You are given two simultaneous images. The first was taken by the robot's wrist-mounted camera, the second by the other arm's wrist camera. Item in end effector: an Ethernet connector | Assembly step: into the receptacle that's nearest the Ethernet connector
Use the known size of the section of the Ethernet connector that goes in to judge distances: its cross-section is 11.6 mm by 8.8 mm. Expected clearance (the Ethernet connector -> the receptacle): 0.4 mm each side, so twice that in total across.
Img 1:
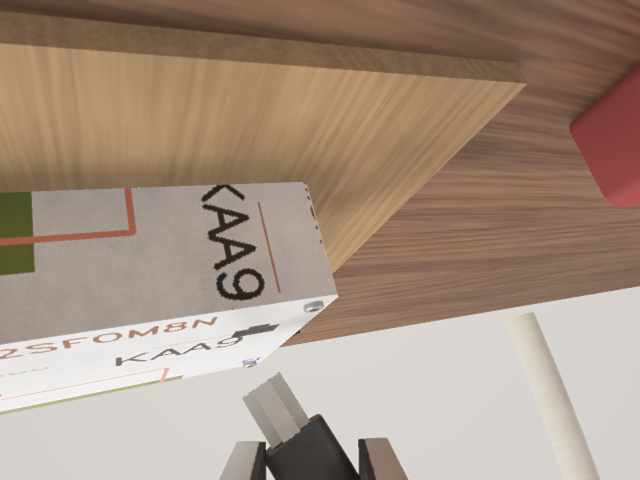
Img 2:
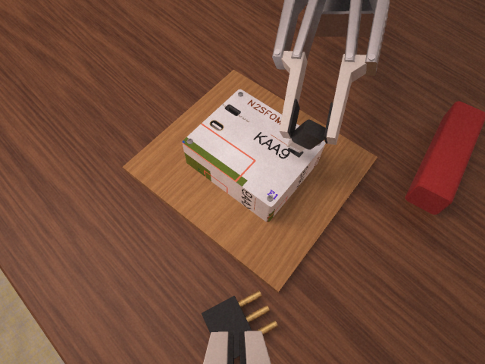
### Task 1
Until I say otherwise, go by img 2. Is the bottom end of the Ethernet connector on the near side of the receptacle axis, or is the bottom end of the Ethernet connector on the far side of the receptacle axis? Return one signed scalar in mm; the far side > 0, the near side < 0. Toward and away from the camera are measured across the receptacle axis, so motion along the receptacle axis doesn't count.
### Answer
-5
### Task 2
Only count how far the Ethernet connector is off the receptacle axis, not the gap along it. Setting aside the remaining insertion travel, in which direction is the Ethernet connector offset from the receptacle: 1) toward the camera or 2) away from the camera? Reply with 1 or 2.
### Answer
1
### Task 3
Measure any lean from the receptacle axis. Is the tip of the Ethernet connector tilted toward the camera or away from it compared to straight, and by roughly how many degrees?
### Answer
Away from the camera, 9°
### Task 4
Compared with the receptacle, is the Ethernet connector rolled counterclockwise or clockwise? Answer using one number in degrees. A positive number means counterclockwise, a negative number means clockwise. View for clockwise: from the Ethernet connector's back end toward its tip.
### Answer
+20
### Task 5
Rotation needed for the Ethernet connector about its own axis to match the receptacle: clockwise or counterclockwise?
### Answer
clockwise
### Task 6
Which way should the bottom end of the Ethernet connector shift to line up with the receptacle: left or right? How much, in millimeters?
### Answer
2 mm right
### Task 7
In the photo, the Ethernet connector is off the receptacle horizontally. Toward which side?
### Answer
The left side
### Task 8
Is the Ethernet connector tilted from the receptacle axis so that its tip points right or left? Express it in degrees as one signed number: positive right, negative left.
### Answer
-19
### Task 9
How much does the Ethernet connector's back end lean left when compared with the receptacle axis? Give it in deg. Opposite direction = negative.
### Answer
-19
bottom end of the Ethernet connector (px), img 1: [261, 384]
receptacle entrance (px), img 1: [255, 331]
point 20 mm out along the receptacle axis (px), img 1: [271, 408]
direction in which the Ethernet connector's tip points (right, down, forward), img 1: [-0.55, -0.82, 0.16]
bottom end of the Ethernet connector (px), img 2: [294, 146]
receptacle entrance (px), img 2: [295, 150]
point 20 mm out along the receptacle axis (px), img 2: [299, 136]
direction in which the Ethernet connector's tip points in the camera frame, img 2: [-0.29, 0.24, 0.93]
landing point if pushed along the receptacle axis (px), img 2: [291, 155]
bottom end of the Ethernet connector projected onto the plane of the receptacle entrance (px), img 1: [251, 336]
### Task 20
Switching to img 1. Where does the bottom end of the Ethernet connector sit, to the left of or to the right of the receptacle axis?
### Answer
left
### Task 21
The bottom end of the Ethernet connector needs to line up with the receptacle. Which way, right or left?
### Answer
right
